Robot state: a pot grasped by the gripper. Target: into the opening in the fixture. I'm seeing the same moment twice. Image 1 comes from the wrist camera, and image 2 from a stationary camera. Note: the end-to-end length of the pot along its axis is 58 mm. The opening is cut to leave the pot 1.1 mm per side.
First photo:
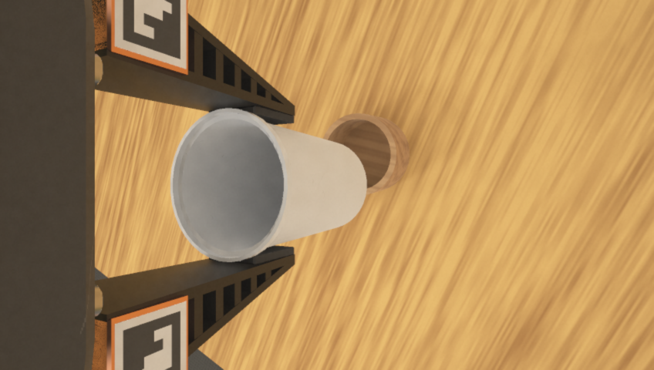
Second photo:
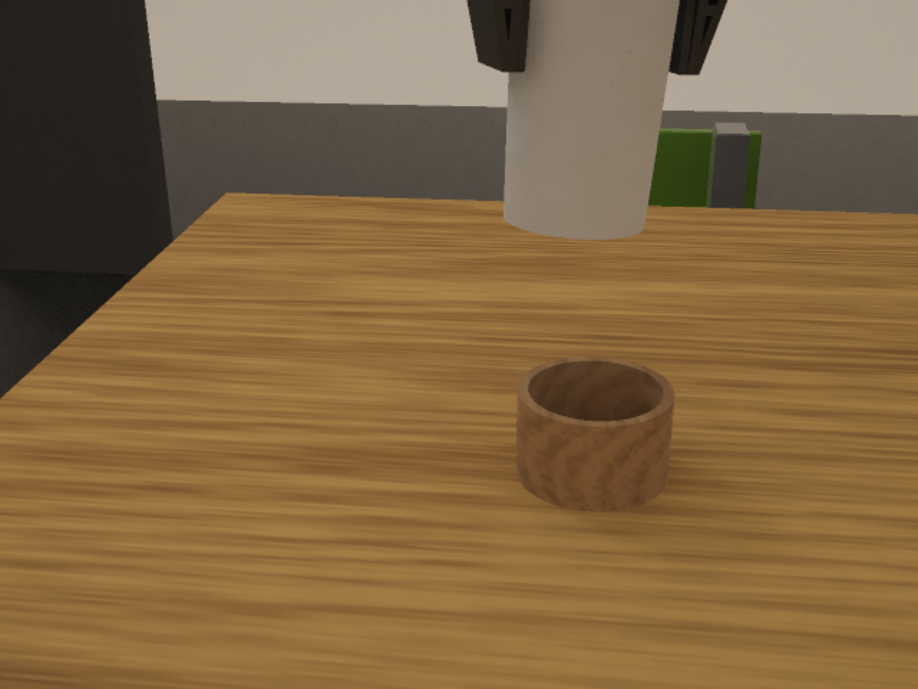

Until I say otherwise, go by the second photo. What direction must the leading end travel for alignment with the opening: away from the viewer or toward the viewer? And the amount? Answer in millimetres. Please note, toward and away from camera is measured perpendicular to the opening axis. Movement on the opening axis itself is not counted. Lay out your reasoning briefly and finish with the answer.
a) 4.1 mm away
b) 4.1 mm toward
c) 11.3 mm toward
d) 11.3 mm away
The second photo: leading end at (573, 220), opening at (595, 389)
The first photo: leading end at (326, 185), opening at (356, 154)
Let g be the gap along the axis, d the offset away from the second photo's camera, and s the offset to the right in the second photo
s ≈ -7.3 mm
In the second photo it looks 40.7 mm out along the axis: 0.9 g + 0.44 d + 0.01 s = 40.7
In the first photo it looks 12.1 mm out along the axis: 0.37 g + 0.84 d - 0.38 s = 12.1
Solving: g = 50.8 mm, d = -11.3 mm
Final answer: d
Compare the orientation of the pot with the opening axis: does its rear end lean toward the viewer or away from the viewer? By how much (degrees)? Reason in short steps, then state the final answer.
If it were straight, the pot would be seen about 72° from end-on
It's seen about 76° from end-on
Its rear end leans 76 - 72 = 4° away from the viewer, so its leading end points toward the viewer
Final answer: 4° away
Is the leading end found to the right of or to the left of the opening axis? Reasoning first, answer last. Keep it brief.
Leading end at (573, 220), opening at (595, 389)
Gap along the axis ≈ 51.4 mm
Pushed straight in, it lands at (567, 408)
Its miss has a component of 27.4 px to the left
Scale that way ≈ 3.78 px/mm
Offset = 27.4 / 3.78 = 7.2 mm
Final answer: Left
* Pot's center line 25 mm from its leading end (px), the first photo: (291, 185)
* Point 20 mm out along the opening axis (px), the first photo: (340, 155)
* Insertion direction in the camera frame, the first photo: [0.43, -0.08, 0.90]
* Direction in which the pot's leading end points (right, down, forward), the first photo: [0.47, 0.00, 0.88]
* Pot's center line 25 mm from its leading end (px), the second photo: (583, 117)
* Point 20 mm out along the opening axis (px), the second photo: (598, 321)
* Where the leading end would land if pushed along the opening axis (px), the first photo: (371, 176)
